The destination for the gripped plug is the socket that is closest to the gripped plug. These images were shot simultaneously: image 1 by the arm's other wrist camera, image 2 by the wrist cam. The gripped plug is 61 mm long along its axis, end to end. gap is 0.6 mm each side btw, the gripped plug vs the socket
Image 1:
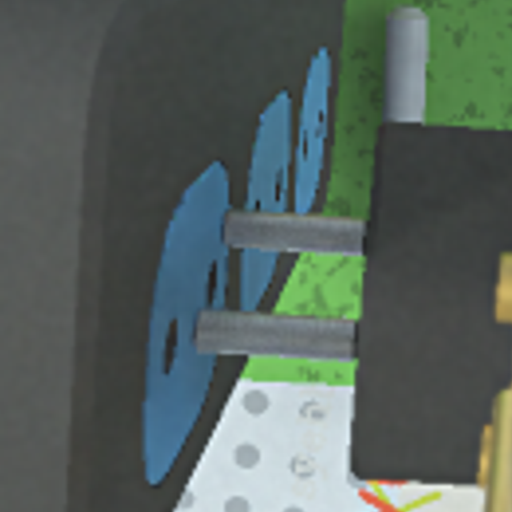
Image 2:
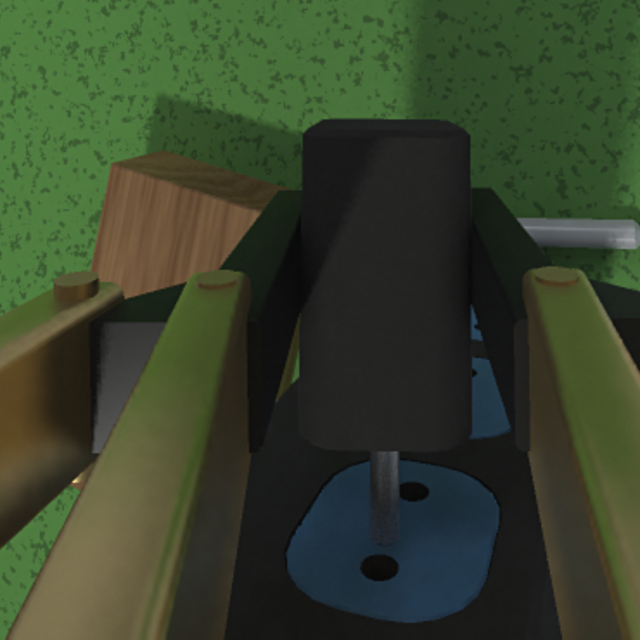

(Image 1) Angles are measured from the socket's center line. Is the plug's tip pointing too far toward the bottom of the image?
Yes
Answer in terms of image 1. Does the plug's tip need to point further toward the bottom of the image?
No
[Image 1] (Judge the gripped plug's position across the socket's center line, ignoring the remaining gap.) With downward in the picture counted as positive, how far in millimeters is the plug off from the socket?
-4 mm
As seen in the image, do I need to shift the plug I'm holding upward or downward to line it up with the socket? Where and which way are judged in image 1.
downward
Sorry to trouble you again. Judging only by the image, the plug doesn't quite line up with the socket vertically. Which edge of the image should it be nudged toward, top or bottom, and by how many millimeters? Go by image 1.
Bottom, 4 mm
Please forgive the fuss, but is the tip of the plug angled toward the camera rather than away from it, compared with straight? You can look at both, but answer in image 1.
Yes
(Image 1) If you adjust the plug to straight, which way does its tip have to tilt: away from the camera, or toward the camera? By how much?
Away from the camera, 3 degrees
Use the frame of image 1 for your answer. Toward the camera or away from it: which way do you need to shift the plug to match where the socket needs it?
Toward
